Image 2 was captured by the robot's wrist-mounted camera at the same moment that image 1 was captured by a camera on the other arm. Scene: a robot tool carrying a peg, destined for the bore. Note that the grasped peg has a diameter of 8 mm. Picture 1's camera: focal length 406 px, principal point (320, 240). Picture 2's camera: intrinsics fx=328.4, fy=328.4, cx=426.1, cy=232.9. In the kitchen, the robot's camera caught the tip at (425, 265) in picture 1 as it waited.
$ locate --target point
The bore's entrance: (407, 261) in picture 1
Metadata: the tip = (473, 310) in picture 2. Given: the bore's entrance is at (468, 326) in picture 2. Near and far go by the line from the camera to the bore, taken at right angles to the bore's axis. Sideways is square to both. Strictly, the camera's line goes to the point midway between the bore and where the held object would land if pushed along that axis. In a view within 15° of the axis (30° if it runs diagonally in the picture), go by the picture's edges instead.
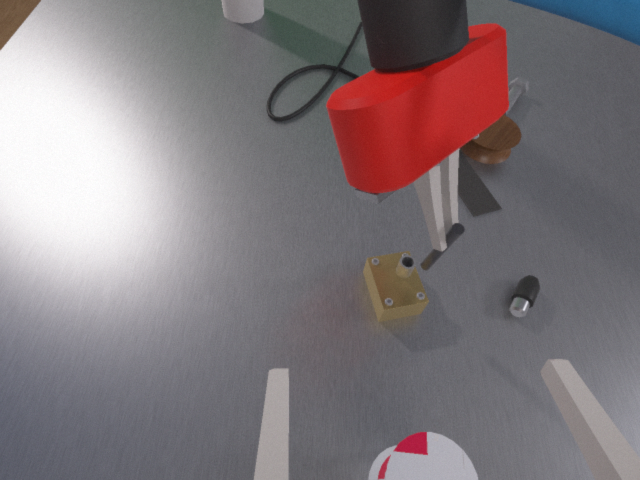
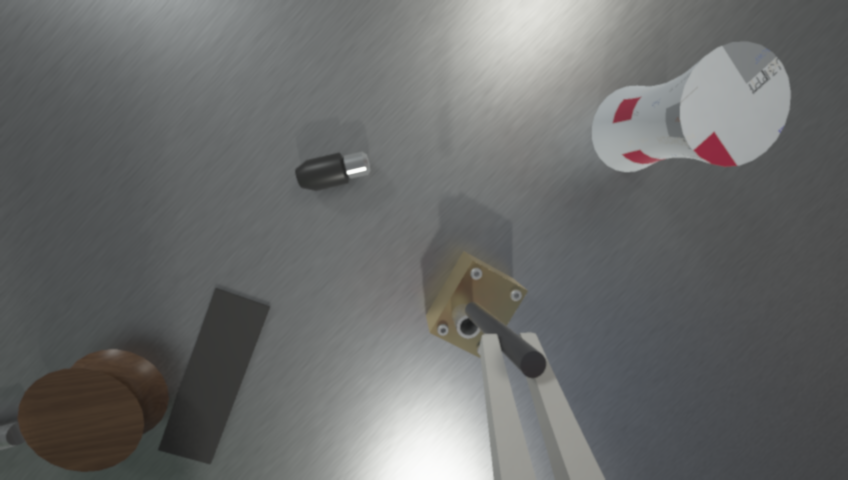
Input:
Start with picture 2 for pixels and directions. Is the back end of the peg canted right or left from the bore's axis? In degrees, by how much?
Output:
Right, 6°

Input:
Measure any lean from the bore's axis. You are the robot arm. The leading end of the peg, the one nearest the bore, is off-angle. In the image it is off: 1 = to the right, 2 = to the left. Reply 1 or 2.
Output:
2

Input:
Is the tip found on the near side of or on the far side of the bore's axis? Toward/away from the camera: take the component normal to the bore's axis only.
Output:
Near side

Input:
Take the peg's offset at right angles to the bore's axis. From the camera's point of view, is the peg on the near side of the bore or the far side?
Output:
The near side.

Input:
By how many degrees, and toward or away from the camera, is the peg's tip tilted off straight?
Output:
5 degrees, away from the camera.

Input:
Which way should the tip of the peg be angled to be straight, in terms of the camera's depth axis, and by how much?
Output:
Toward the camera, 5°
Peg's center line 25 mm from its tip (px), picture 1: (437, 252)
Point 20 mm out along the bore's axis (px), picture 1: (414, 248)
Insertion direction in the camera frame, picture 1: [-0.05, 0.54, 0.84]
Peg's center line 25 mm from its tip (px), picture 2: (490, 326)
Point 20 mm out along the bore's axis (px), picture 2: (478, 345)
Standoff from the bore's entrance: 11.8 mm
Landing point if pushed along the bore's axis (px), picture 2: (467, 301)
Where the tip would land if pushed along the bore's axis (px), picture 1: (421, 272)
